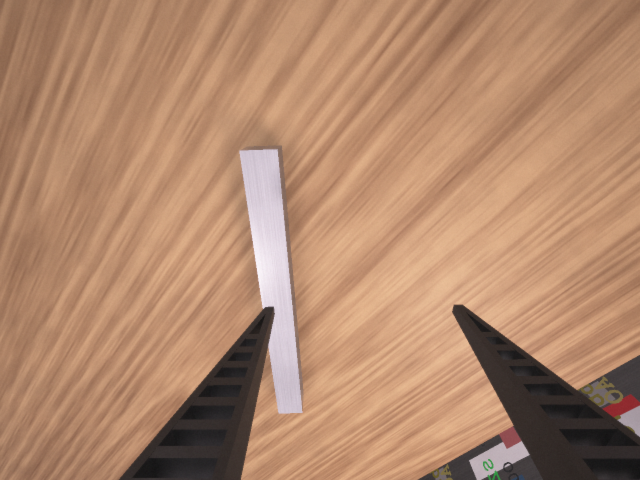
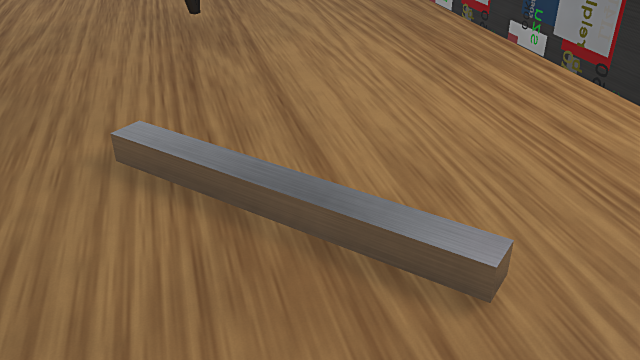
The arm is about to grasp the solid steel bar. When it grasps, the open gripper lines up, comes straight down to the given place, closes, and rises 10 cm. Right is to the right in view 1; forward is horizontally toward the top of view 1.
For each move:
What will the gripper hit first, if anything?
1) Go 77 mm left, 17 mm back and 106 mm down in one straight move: The table
